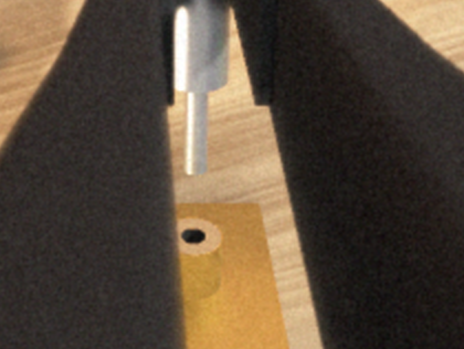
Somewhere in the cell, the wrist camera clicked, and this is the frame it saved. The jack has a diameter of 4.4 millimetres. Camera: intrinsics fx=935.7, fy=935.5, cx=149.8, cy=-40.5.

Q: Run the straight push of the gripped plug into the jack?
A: Yes. It's lined up and straight, so slide it straight in.
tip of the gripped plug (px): [195, 171]
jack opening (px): [193, 236]
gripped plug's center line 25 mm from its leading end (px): [198, 38]
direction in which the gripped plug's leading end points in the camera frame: [0.00, 0.93, 0.37]
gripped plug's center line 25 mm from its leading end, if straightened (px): [200, 38]
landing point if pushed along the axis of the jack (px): [193, 235]
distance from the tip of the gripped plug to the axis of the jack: 0.2 mm
